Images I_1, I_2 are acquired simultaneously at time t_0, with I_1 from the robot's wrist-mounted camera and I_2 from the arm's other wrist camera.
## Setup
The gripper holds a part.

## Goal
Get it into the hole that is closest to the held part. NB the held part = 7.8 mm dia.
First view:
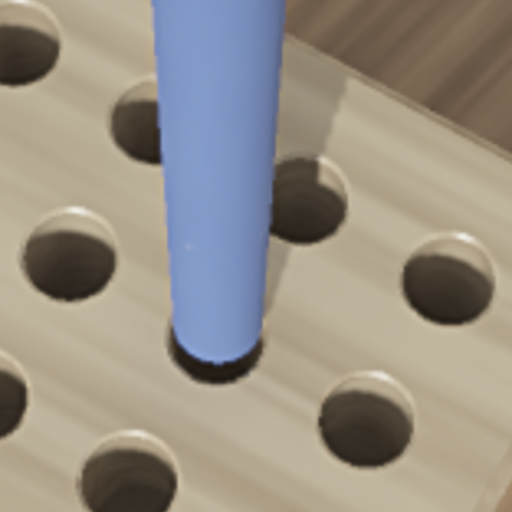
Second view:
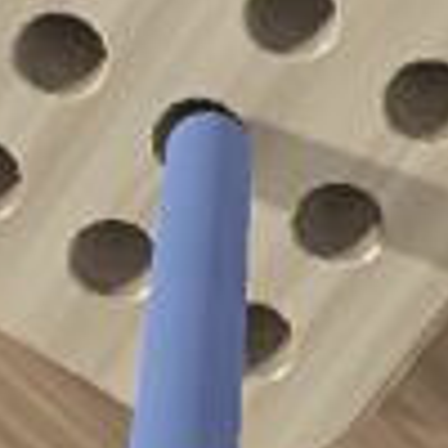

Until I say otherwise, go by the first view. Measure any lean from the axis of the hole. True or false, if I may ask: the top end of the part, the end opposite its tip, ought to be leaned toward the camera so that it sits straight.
True
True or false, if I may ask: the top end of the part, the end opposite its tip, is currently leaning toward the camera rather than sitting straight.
False
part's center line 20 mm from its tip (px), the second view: [199, 271]
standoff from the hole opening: 1.2 mm
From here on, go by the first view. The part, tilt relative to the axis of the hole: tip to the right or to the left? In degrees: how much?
0°
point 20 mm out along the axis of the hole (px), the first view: [217, 244]
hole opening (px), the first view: [217, 337]
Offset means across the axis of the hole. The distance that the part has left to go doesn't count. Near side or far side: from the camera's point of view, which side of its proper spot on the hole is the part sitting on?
Far side
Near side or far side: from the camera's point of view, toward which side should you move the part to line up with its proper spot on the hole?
Near side
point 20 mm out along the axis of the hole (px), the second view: [176, 261]
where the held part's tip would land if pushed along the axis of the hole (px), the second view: [211, 143]
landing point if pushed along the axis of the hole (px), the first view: [217, 326]
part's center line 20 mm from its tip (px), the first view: [218, 212]
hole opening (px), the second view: [200, 141]
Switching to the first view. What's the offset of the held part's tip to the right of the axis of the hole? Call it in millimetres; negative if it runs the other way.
0.1
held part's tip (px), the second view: [209, 149]
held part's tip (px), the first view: [217, 321]
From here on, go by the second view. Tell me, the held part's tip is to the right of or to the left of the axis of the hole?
right
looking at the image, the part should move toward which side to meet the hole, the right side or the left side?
the left side
